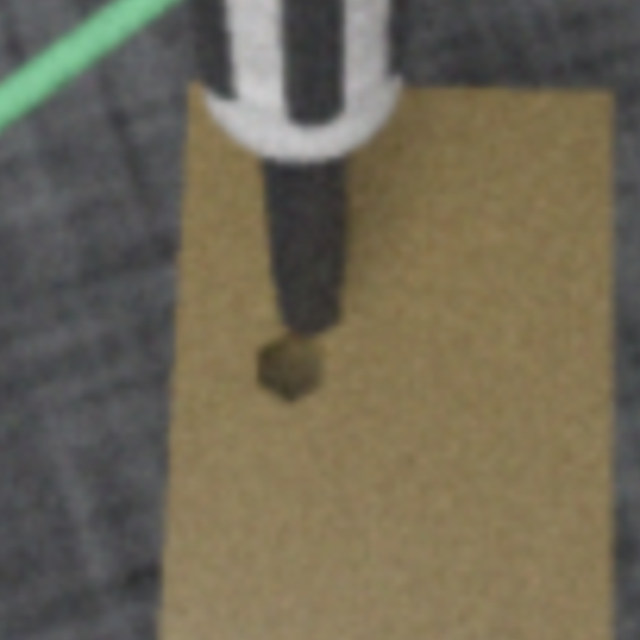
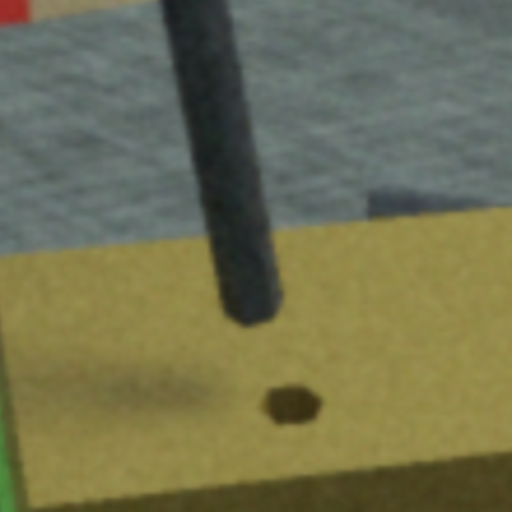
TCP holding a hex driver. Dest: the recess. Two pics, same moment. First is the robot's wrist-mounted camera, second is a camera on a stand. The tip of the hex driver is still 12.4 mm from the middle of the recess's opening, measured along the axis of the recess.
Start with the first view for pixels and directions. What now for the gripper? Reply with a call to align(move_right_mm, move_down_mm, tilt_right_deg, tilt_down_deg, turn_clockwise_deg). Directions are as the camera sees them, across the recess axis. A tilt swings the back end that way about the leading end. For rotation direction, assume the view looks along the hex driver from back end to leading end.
align(-2.1, 3.9, 0, 9, 3)
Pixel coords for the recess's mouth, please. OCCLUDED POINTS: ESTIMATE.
x=291, y=366
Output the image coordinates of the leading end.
x=309, y=308
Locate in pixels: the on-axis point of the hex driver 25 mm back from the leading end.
x=306, y=210
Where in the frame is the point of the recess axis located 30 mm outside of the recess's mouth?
x=281, y=317
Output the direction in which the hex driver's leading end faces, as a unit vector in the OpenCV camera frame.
[0.02, 0.54, 0.84]
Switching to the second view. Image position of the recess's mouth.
x=291, y=404
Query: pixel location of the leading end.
x=254, y=310
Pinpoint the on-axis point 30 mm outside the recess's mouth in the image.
x=296, y=188
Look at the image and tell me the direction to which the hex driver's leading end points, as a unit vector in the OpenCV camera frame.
[0.08, 0.80, 0.60]
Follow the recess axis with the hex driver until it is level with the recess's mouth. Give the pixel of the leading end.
x=252, y=397
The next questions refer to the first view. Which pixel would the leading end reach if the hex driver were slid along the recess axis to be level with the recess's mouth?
x=312, y=329
